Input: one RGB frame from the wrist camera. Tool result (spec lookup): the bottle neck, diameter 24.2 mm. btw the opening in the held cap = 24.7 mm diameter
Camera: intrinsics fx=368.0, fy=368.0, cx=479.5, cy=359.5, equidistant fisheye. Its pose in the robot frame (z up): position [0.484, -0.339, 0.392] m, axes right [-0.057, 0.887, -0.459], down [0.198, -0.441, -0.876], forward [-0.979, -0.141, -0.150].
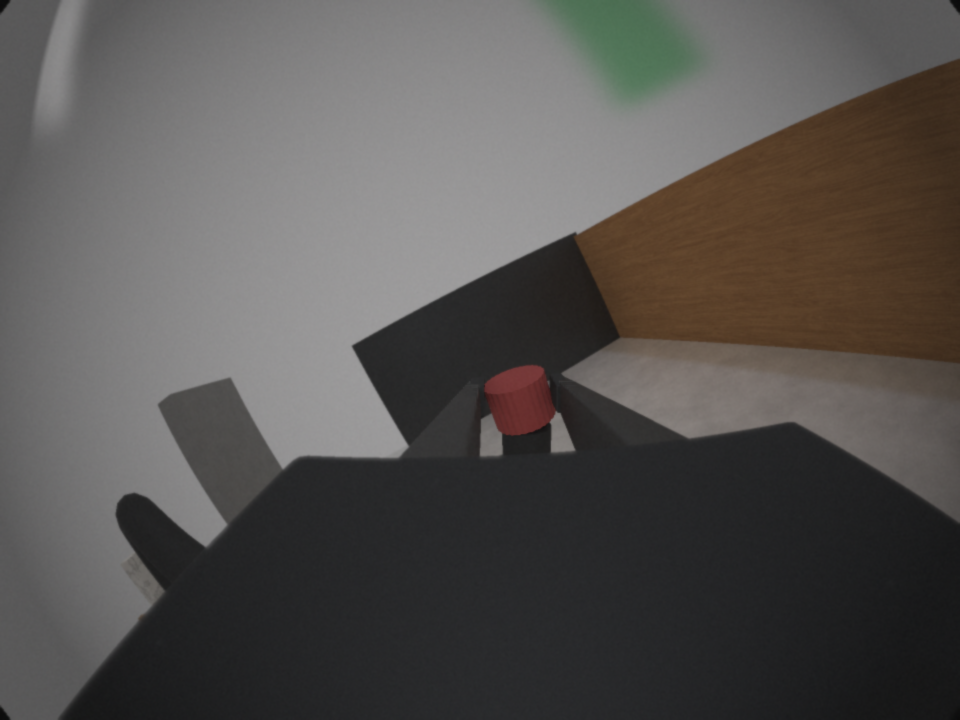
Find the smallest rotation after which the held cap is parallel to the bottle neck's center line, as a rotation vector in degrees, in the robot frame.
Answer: [-16, -5, 2]

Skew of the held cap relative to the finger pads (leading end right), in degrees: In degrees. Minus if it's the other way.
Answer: 15.8

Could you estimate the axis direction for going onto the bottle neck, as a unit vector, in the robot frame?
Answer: [0.00, -0.41, -0.91]
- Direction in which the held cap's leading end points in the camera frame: [0.32, 0.91, 0.27]

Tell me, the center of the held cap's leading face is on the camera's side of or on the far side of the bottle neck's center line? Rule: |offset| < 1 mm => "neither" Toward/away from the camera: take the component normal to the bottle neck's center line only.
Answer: Camera's side
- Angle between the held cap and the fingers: 85.4°
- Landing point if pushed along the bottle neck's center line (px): (526, 427)

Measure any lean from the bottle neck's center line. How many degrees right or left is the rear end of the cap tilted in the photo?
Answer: 15.2° left.

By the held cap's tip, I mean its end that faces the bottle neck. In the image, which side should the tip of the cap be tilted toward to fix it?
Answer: Left

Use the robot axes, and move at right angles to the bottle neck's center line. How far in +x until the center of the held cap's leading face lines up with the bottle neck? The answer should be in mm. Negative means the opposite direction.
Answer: -3.0
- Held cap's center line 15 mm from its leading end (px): (517, 390)
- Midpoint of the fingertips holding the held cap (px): (517, 388)
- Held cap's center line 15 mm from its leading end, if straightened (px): (525, 387)
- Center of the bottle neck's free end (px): (526, 424)
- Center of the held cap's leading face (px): (526, 418)
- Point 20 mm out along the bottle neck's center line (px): (525, 384)

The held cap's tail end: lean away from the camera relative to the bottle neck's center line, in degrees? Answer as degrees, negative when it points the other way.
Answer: -6.8
